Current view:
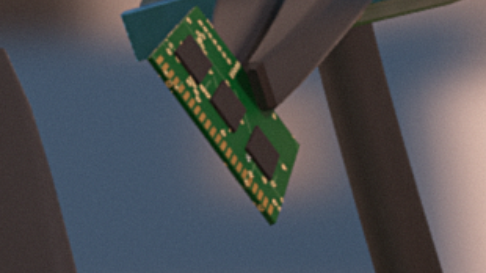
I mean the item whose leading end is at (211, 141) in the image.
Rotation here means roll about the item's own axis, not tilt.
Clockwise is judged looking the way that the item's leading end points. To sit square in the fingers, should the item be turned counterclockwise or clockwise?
counterclockwise
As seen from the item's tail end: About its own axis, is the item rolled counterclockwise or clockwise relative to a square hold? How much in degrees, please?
18.3° clockwise
